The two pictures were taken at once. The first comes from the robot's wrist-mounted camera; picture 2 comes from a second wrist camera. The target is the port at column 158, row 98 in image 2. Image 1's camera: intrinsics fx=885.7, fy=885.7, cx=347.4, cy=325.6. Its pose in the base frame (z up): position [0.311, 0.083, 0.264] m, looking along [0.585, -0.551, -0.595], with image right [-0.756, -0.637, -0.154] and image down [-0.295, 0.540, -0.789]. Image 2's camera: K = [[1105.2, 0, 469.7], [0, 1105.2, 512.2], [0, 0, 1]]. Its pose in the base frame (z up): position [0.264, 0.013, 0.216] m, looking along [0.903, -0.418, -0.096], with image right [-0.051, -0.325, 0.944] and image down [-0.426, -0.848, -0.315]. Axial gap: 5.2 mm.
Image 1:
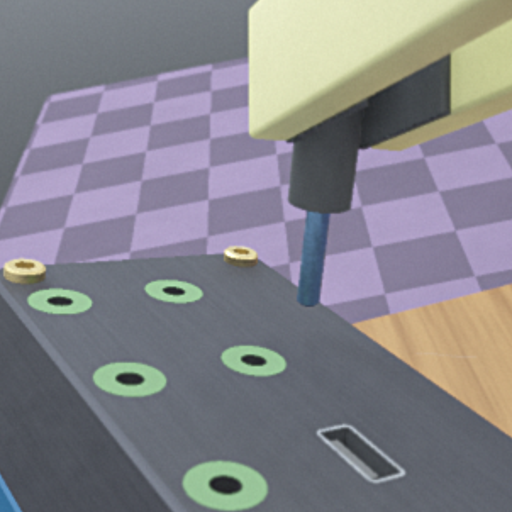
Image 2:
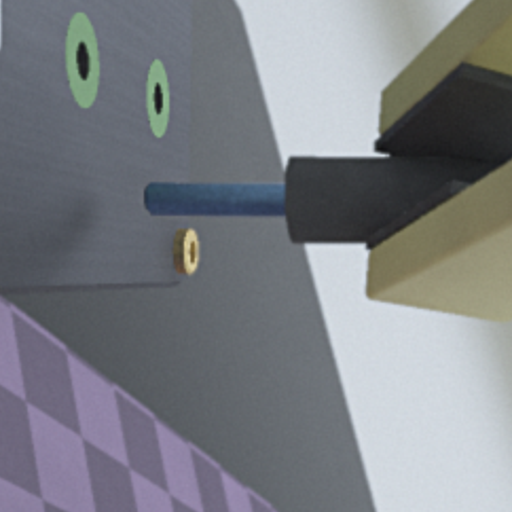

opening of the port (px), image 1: [174, 291]
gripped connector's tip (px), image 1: [307, 303]
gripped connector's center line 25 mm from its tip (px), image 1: [324, 161]
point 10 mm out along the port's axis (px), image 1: [179, 238]
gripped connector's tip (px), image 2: [147, 199]
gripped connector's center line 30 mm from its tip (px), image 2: [389, 201]
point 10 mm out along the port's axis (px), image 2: [229, 104]
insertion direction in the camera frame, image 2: [-1.00, -0.08, 0.01]
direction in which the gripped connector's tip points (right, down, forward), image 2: [-1.00, -0.02, 0.02]
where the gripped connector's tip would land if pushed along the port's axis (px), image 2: [105, 195]
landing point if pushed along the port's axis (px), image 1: [303, 330]
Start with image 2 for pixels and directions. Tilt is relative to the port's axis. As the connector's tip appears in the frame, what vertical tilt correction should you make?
Tip tilted up
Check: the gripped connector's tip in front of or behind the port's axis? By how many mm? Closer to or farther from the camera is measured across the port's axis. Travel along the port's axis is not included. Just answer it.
in front, 22.0 mm
